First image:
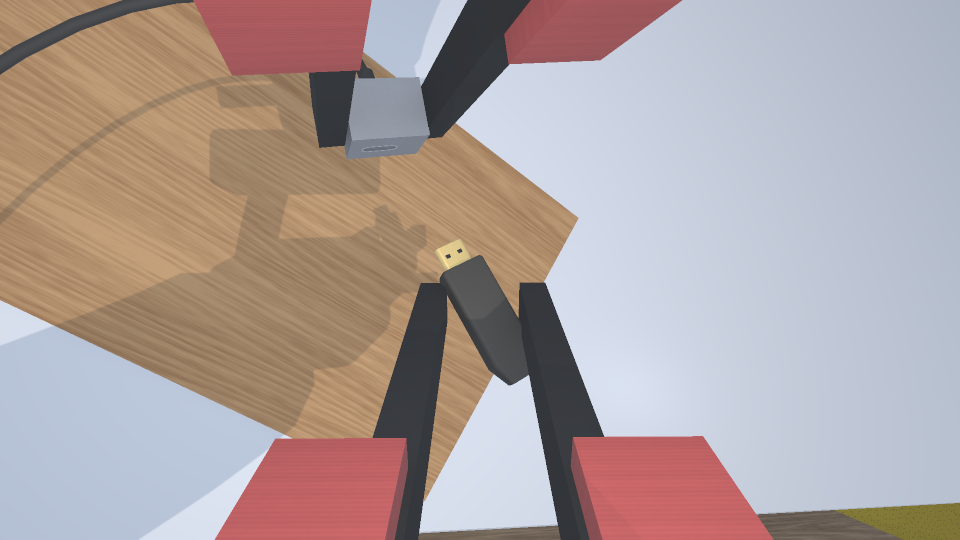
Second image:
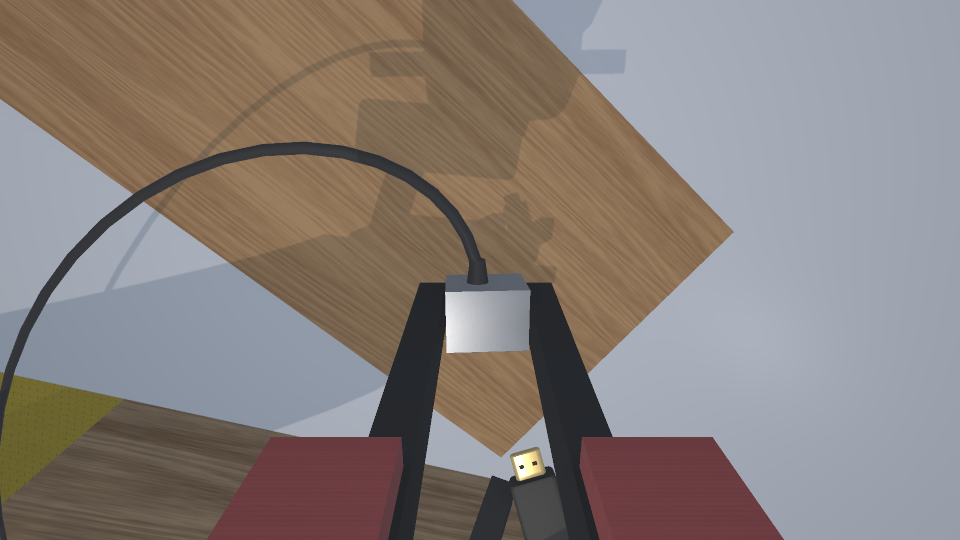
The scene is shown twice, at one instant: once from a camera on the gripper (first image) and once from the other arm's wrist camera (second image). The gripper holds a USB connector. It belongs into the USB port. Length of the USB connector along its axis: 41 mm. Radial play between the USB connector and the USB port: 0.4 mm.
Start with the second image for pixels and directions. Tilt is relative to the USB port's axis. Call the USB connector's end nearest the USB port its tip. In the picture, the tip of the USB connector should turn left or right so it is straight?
right
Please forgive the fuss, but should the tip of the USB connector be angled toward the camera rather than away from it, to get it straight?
Yes
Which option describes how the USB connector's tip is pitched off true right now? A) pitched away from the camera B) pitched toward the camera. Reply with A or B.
A
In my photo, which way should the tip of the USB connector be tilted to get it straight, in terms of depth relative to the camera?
Toward the camera
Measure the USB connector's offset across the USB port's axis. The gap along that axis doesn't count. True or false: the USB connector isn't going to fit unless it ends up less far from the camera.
False
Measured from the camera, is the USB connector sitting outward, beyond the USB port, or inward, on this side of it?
Inward
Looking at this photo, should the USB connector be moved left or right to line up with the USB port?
It should be moved left.
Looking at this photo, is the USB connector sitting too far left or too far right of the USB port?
It's sitting too far right.
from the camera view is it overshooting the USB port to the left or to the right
to the right
